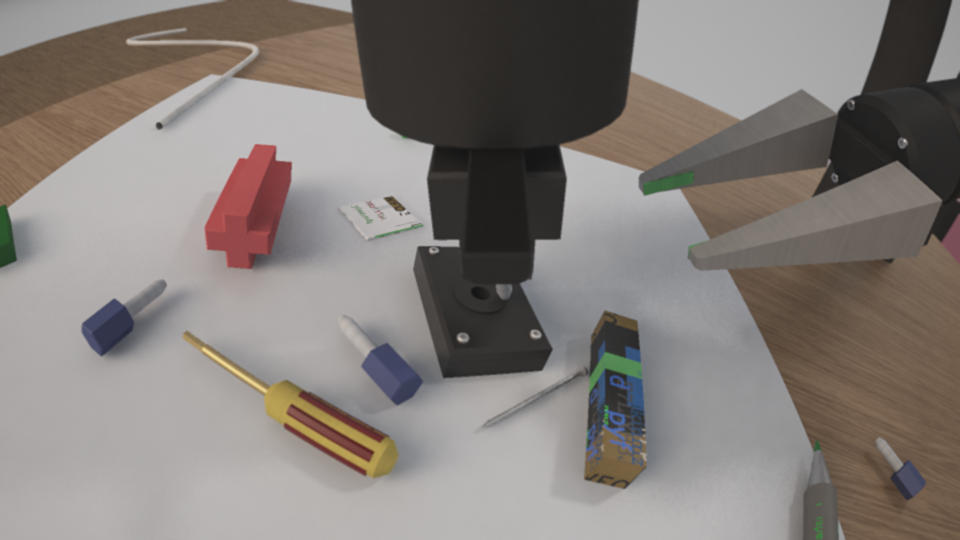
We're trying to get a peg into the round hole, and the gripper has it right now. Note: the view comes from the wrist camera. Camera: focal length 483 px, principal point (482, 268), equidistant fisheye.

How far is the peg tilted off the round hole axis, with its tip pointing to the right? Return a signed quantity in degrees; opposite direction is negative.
+18
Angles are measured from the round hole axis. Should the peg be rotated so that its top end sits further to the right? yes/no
yes
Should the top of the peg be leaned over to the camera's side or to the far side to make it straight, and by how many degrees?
To the far side, 12 degrees.
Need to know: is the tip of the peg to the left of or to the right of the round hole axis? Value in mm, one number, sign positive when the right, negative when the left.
+9.0
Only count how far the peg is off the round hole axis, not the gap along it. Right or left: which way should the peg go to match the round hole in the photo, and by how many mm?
Left, 9.0 mm
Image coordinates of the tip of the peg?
(505, 296)
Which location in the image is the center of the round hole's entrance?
(480, 293)
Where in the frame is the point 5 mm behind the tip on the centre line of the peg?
(503, 286)
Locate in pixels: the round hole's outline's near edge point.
(478, 299)
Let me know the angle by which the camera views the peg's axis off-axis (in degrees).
43°
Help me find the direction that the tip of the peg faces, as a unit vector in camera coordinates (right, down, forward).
[0.12, 0.71, 0.69]
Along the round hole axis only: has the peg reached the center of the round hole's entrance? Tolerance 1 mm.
Yes
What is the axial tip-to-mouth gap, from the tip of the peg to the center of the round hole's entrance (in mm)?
0.8 mm
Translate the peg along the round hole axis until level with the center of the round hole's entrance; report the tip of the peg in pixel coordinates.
(504, 297)
